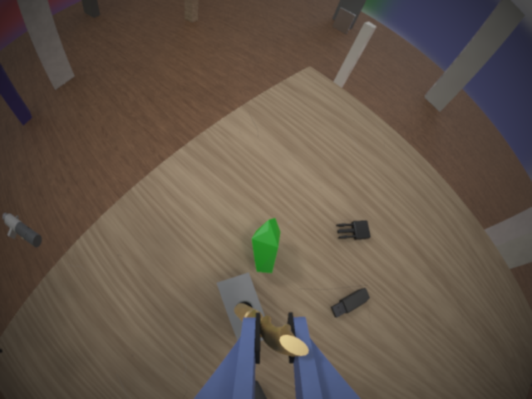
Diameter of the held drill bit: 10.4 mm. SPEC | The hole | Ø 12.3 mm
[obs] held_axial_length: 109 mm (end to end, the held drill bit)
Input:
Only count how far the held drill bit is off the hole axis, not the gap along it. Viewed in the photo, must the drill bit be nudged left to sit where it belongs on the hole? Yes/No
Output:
No

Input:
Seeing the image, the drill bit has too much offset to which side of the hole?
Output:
The left

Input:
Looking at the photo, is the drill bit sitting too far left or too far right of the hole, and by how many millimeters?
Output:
Too far left, 3 mm

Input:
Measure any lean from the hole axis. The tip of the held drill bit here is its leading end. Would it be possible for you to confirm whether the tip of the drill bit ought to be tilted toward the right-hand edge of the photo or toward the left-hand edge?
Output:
It ought to be tilted toward the right-hand edge.
